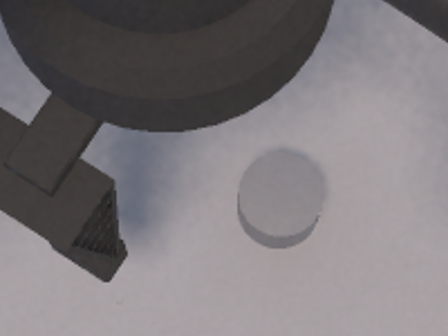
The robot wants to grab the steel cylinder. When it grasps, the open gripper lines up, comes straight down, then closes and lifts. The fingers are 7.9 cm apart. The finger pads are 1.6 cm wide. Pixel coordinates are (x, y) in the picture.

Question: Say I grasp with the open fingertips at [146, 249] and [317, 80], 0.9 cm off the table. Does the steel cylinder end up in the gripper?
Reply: No.
